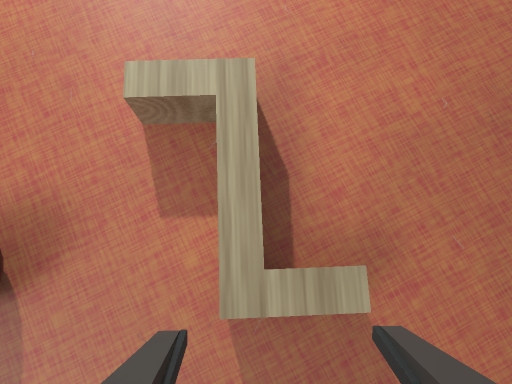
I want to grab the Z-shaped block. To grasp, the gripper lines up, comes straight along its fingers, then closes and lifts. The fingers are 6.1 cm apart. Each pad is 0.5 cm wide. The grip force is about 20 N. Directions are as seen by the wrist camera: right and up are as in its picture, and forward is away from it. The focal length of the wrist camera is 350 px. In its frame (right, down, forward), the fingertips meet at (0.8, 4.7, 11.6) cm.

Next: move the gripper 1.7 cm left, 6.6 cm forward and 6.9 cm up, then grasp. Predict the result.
It's held firmly, and lifts cleanly.
